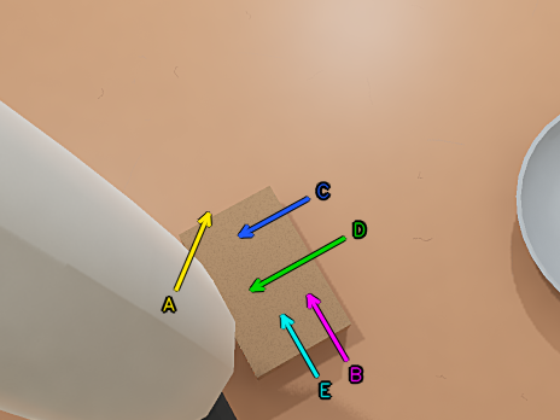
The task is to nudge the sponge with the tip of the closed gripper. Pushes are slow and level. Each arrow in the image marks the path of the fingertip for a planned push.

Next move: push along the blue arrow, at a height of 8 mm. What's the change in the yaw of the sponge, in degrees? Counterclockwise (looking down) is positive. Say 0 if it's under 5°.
26
